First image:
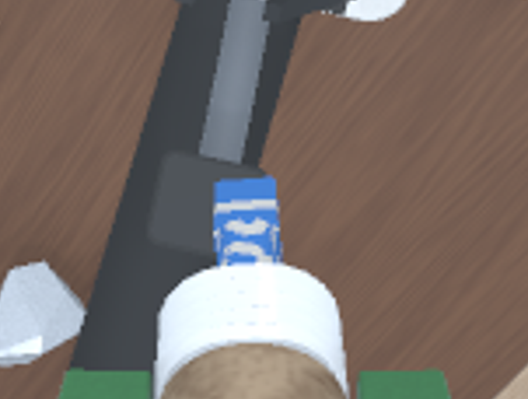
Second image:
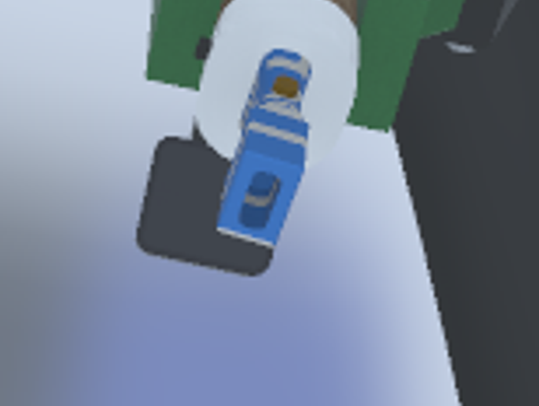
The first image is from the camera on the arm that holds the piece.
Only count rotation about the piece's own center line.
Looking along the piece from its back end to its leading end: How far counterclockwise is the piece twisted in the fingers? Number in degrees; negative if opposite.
+4.7
